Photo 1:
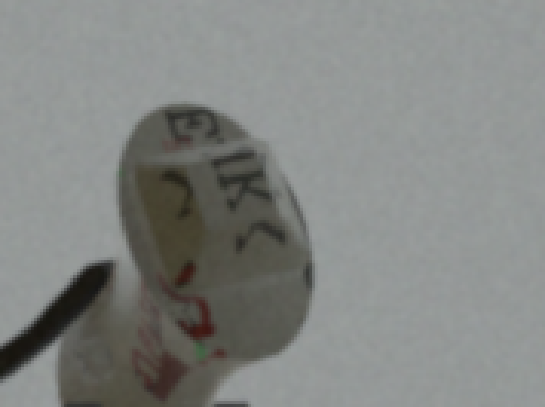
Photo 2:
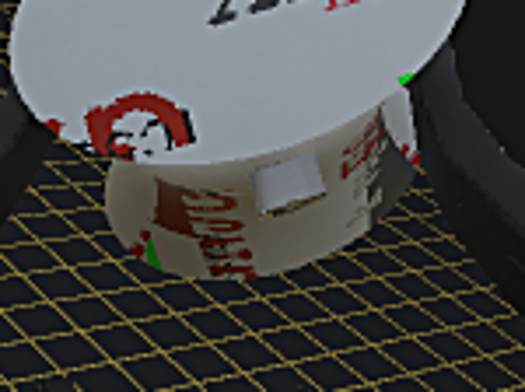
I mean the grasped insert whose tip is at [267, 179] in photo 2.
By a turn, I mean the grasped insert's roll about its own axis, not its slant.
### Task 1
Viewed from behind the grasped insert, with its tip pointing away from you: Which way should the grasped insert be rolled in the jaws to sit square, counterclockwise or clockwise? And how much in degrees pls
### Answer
clockwise, 18 degrees

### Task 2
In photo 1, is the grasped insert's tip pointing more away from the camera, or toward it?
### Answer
toward

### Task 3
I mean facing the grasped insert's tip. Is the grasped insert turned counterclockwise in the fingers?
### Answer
no
